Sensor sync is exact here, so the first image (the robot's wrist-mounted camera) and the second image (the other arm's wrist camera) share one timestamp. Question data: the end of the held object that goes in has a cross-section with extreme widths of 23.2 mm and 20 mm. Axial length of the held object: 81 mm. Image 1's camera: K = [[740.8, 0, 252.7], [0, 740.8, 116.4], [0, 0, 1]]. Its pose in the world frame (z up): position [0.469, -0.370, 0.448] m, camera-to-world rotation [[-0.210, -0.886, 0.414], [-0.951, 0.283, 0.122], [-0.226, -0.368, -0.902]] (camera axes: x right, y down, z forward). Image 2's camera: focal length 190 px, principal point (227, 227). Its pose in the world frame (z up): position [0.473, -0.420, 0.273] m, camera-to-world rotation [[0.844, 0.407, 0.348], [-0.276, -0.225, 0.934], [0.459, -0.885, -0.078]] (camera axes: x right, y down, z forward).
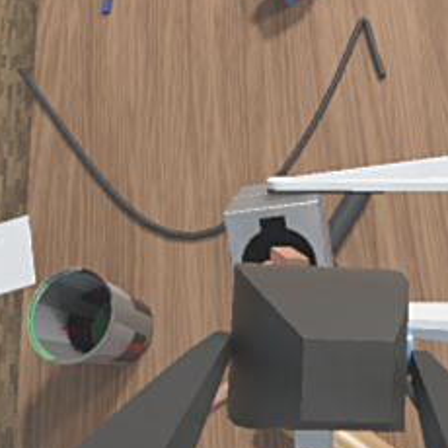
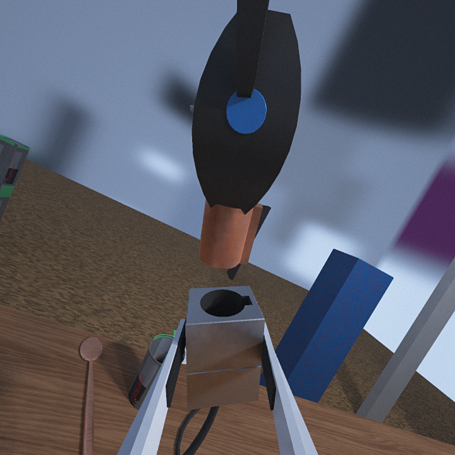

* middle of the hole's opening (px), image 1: (278, 264)
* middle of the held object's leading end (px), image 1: (278, 297)
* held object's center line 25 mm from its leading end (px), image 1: (292, 314)
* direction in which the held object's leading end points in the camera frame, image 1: [-0.10, 0.08, 0.99]
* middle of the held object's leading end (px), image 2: (219, 256)
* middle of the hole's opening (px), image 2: (222, 301)
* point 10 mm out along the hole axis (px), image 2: (223, 283)
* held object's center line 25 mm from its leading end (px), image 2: (229, 206)
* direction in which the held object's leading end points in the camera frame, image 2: [-0.18, 0.89, 0.42]
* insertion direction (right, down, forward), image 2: [-0.03, 0.97, 0.23]
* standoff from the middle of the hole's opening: 25.1 mm
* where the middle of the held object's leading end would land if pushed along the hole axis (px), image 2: (218, 303)
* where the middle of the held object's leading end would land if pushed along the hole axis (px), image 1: (284, 271)
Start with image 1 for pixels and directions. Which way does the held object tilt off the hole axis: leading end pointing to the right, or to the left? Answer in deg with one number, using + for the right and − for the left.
-9
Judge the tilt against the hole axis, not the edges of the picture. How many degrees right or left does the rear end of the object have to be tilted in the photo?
9° left.
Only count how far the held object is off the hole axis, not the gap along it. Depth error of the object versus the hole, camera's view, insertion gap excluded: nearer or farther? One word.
farther
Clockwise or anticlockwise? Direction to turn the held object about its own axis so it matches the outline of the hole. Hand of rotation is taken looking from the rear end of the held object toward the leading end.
anticlockwise
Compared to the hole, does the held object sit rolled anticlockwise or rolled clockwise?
clockwise
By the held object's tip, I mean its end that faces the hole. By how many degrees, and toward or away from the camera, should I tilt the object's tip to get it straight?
11 degrees, toward the camera.
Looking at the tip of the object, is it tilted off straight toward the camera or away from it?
Away
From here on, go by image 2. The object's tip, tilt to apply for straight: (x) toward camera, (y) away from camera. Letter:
x
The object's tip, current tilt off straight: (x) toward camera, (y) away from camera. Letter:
y
